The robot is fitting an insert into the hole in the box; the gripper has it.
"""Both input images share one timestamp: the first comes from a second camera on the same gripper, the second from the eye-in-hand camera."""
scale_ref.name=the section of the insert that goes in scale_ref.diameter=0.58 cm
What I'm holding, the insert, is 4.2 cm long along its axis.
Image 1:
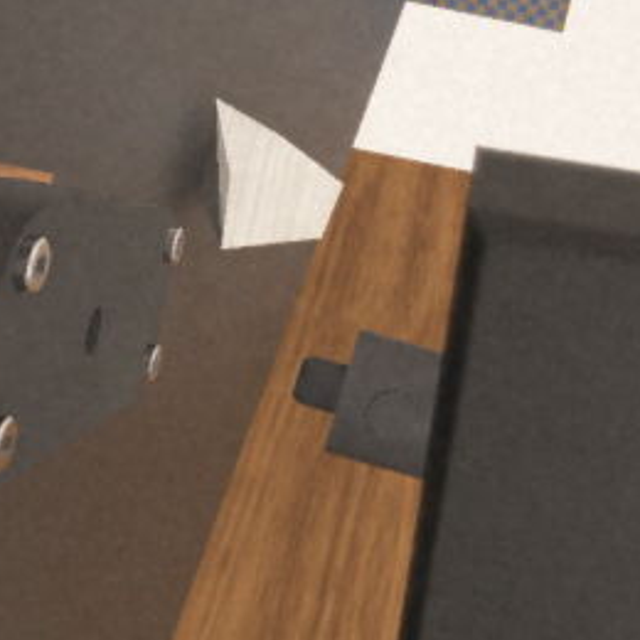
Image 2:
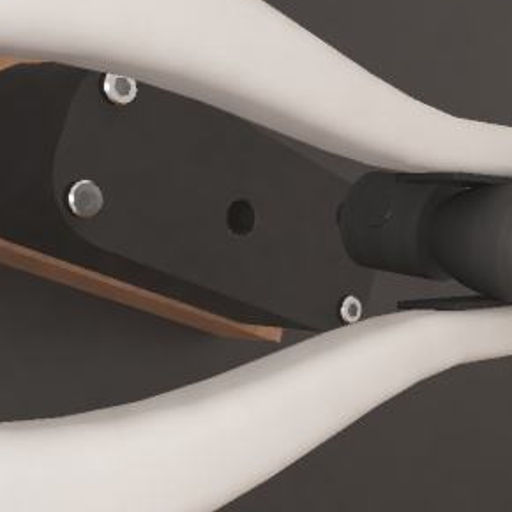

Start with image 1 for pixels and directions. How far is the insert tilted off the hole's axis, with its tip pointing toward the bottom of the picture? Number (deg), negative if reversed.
-5
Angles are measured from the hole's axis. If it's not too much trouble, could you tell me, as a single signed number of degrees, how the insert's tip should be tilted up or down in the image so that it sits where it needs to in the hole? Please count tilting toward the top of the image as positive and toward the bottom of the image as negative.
-5°
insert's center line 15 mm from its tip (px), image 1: (422, 412)
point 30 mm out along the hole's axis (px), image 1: (343, 381)
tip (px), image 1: (297, 377)
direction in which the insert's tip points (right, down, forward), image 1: [-0.96, -0.28, -0.05]
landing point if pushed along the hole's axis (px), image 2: (224, 209)
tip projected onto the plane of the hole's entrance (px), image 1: (84, 335)
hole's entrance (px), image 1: (94, 332)
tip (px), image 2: (346, 214)
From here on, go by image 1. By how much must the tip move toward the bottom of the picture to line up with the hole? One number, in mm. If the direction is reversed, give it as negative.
-0.6
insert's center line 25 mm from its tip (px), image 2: (482, 237)
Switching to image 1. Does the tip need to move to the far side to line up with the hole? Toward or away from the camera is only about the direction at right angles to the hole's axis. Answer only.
yes
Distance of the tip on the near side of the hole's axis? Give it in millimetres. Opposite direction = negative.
4.0
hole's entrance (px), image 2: (242, 218)
